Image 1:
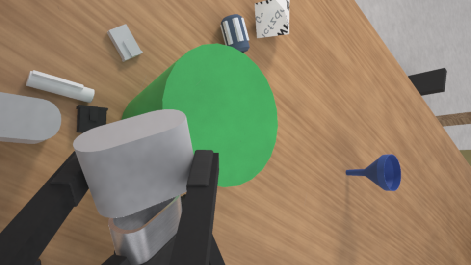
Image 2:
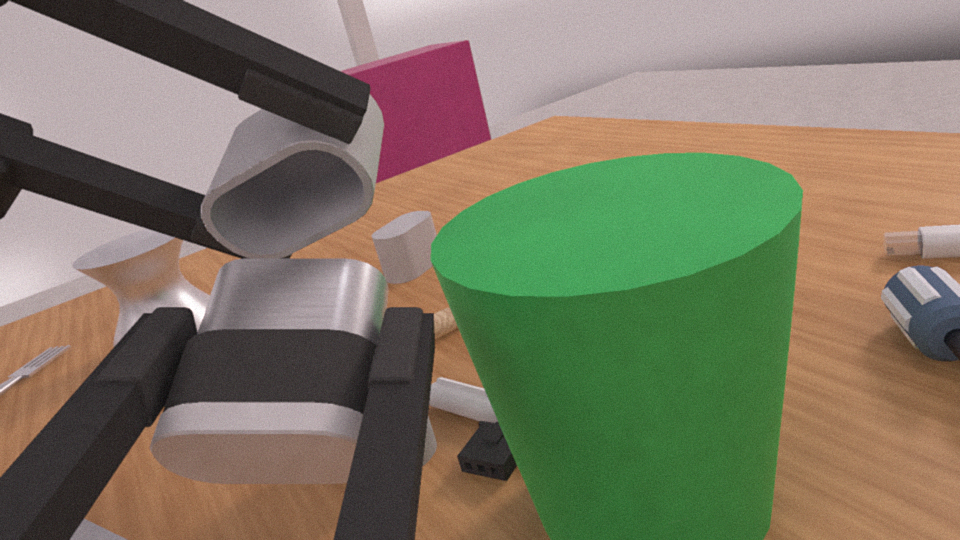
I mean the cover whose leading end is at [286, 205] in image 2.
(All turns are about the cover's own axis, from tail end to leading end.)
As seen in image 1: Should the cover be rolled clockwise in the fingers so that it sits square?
yes
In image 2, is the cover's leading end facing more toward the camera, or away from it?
toward
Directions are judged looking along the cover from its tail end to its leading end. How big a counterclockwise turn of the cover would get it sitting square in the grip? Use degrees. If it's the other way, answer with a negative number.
-30.0
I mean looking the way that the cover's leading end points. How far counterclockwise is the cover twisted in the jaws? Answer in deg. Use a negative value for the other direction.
30.0
